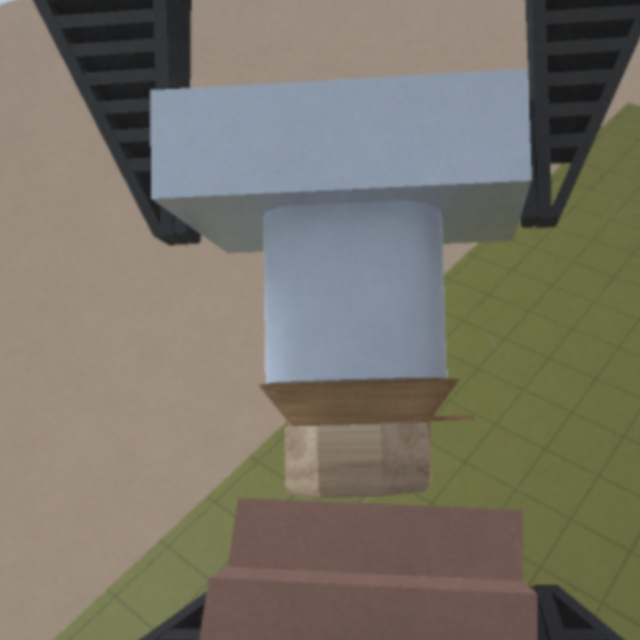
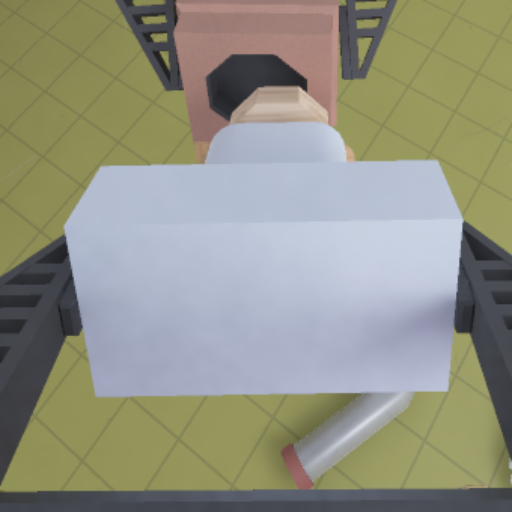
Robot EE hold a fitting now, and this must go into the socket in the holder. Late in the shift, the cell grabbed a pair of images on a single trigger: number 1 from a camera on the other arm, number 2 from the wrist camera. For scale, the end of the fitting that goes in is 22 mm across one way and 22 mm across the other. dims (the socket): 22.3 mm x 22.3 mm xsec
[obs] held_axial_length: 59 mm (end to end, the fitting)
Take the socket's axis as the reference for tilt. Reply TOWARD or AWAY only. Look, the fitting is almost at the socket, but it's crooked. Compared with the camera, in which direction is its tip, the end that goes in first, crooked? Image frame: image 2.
AWAY
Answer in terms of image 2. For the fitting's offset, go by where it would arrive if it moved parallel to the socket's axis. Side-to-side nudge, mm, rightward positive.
-7 mm
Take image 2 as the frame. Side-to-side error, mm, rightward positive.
7 mm
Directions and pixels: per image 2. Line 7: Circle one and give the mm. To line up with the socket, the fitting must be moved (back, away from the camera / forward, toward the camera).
Forward, toward the camera, 4 mm
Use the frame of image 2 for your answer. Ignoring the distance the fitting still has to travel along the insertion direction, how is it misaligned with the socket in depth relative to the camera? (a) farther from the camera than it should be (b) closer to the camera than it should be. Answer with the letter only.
a
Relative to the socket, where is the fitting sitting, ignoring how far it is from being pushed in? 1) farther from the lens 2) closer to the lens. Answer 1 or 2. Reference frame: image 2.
1
